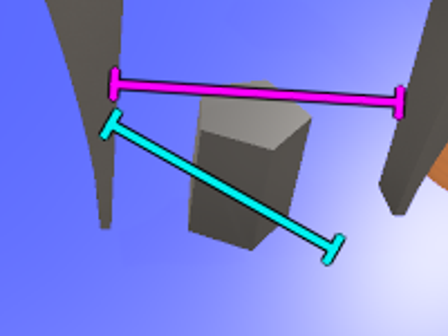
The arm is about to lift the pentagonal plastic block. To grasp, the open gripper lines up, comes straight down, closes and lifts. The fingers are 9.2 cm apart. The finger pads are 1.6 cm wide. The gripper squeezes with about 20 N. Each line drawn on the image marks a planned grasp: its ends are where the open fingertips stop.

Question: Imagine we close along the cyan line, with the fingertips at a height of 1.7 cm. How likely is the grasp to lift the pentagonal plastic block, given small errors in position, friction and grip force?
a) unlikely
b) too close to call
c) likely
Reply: c
